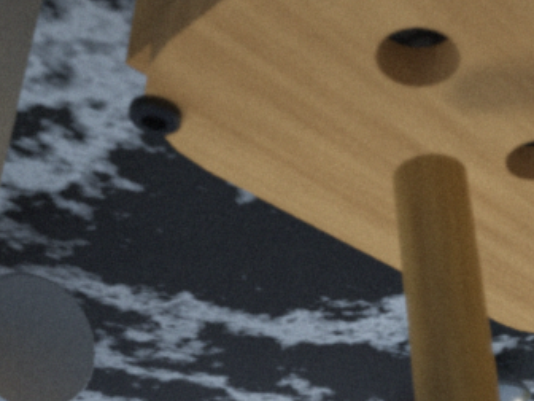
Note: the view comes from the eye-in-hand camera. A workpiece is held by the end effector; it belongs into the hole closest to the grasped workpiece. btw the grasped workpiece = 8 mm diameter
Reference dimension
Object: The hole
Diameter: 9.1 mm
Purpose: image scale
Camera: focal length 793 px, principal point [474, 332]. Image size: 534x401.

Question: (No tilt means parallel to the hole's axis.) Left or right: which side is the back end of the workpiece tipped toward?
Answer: Right
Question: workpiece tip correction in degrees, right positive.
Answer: 5
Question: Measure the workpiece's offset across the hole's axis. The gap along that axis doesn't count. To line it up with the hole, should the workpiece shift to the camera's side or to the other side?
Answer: the camera's side
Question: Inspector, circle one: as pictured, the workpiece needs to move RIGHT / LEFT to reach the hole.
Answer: Left
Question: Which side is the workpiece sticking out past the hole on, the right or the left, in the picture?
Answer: right
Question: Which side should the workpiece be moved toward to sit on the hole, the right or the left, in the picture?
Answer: left
